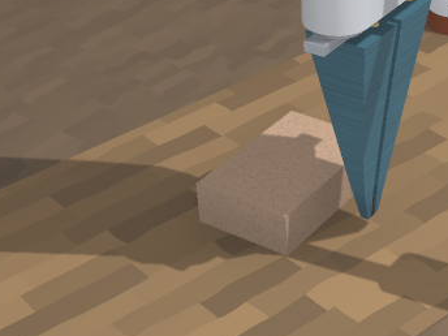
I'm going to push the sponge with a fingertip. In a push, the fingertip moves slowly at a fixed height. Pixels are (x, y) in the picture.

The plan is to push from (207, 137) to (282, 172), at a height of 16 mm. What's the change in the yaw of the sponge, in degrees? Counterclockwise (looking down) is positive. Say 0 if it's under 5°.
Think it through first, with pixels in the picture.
In the picture, it goes mostly right.
The center of mass is at (289, 179).
The push's line passes through the center of mass.
Pushing right, through the center of mass, slides it with almost no turn.
Answer: 0
